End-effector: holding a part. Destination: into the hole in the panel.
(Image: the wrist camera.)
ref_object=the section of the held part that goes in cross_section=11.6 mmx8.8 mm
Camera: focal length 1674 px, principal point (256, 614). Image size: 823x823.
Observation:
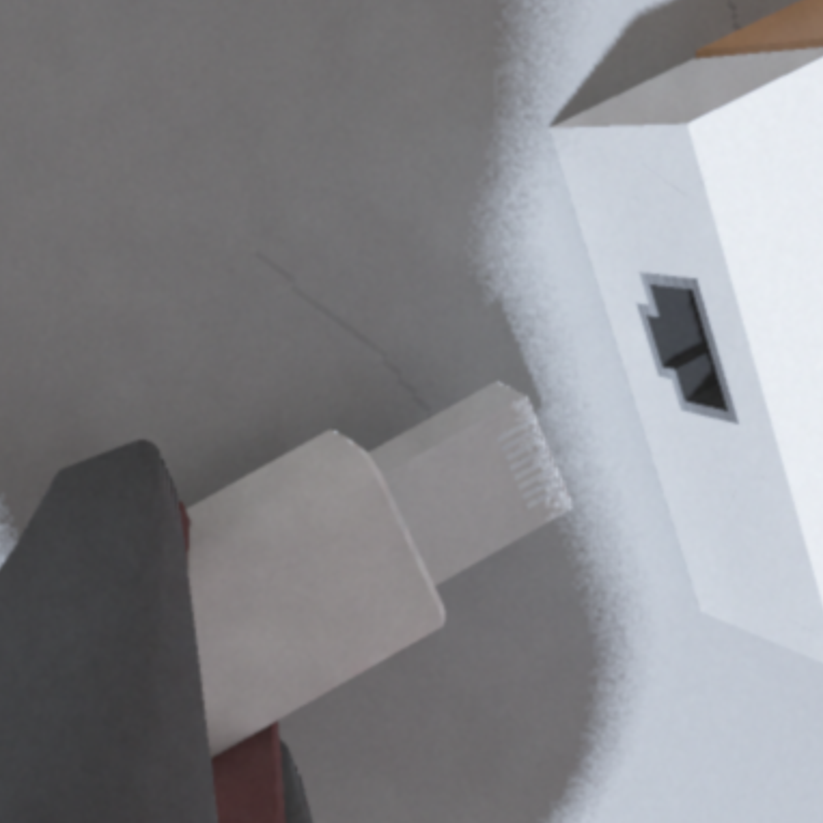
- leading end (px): (536, 443)
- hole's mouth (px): (688, 347)
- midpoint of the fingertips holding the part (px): (183, 632)
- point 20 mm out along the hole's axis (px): (506, 443)
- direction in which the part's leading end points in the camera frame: [0.87, -0.49, 0.07]
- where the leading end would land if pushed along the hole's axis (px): (693, 360)
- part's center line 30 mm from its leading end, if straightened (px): (246, 596)

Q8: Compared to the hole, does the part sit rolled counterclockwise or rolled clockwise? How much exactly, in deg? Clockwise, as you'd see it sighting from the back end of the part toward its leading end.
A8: clockwise, 1°

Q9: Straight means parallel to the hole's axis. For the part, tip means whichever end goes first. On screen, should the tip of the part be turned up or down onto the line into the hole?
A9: down

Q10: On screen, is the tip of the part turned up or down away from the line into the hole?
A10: up

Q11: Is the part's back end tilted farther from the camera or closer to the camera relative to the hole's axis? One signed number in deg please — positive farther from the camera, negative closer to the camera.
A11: 7

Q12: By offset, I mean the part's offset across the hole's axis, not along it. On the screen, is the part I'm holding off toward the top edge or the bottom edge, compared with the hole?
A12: bottom
